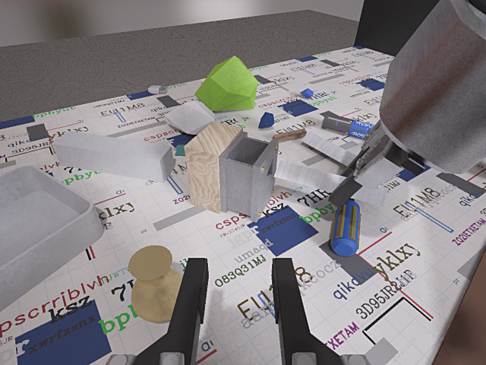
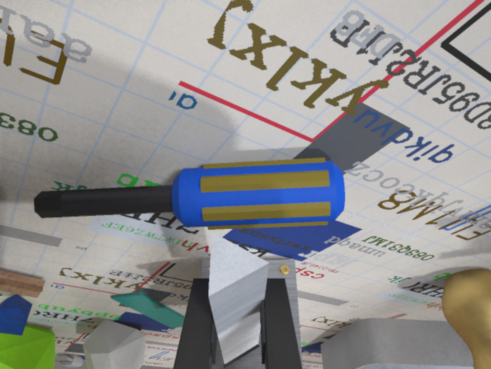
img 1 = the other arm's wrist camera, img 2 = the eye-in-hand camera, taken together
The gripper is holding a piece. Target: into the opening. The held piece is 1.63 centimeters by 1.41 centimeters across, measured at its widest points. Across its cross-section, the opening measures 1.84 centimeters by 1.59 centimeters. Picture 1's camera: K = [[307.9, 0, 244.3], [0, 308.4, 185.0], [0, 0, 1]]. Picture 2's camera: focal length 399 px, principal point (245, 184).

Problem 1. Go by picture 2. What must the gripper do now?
It's lined up and straight, so guide it straight in.
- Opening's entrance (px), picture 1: (270, 169)
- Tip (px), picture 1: (277, 170)
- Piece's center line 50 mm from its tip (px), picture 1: (335, 186)
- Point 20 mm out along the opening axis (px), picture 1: (292, 175)
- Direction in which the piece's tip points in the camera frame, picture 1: [-0.91, -0.27, 0.30]
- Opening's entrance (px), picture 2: (236, 345)
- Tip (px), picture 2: (236, 343)
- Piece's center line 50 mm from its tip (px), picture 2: (233, 309)
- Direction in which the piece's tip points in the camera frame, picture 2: [0.00, 0.55, 0.83]
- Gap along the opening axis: 6.3 mm
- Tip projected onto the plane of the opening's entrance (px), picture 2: (236, 346)
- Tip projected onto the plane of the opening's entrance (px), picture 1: (270, 168)
